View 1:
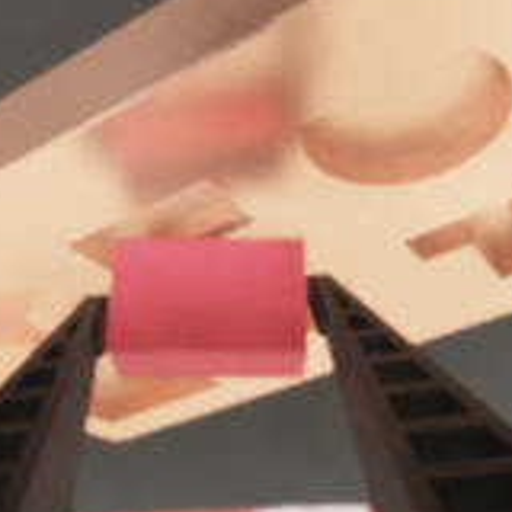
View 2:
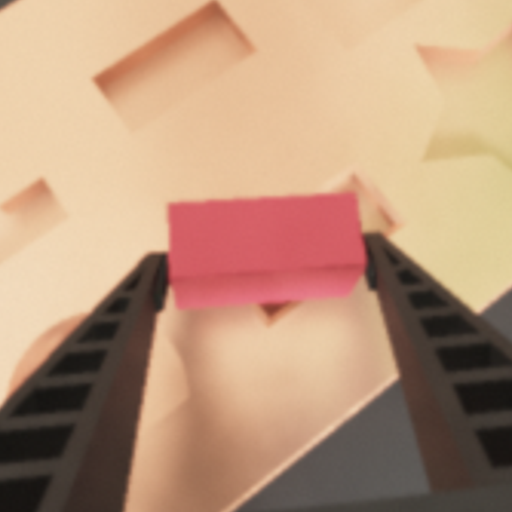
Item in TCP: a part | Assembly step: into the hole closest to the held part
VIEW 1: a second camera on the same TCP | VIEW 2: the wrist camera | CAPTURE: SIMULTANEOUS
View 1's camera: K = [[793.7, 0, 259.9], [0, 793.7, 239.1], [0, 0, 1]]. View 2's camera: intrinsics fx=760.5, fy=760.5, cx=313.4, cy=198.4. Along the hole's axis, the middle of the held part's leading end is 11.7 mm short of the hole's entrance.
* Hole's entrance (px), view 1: (154, 236)
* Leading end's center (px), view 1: (212, 254)
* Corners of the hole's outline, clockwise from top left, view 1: (64, 252), (203, 186), (247, 220), (113, 279)
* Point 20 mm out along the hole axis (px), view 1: (157, 307)
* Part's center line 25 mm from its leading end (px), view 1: (209, 357)
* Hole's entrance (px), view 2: (313, 242)
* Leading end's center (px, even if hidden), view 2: (260, 268)
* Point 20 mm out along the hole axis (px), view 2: (314, 223)
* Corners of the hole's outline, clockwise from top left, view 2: (227, 262), (354, 170), (396, 221), (268, 318)
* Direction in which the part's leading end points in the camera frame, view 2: [-0.12, 0.37, 0.92]
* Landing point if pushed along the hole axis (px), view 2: (262, 277)
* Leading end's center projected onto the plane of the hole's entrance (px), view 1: (209, 212)
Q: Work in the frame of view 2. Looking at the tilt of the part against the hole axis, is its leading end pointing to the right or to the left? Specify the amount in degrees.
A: Left, 6 degrees
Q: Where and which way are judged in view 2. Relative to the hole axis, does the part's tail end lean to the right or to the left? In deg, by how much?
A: Right, 6 degrees
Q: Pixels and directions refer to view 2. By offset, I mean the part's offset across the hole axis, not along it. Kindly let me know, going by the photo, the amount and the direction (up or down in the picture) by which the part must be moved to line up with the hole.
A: Up, 10 mm
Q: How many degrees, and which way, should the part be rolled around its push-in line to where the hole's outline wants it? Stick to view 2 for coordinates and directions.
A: 32° counterclockwise.
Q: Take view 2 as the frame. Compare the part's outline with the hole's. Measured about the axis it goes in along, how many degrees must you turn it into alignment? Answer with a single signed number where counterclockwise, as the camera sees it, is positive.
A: +32 degrees
